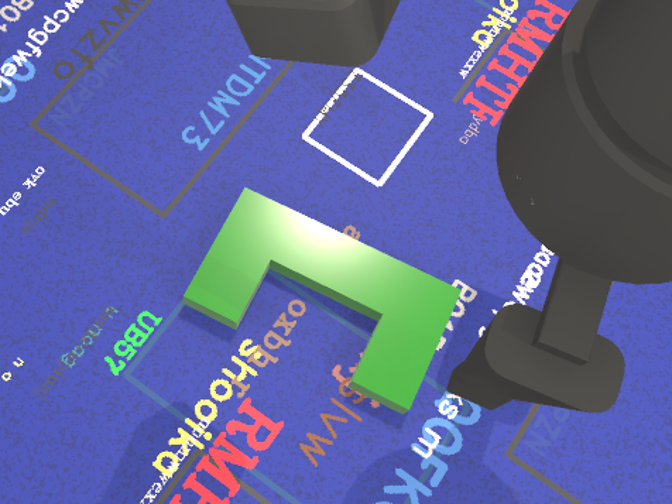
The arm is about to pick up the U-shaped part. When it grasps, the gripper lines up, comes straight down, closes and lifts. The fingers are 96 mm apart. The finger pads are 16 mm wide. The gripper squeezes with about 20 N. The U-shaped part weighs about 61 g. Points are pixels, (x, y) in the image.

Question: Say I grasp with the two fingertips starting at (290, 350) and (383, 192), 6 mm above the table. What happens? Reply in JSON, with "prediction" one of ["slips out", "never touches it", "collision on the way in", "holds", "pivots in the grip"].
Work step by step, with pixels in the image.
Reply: Way in: clear.
The fingers overlap it by 7 mm from their tips.
Width at the pads: 28 mm
Once gripped, the pads press on it head-on.
Weight: about 61 g
Center of mass: (326, 287), 14 mm horizontally from the middle of where it's gripped
The pads can hold that.
Answer: {"prediction": "holds"}
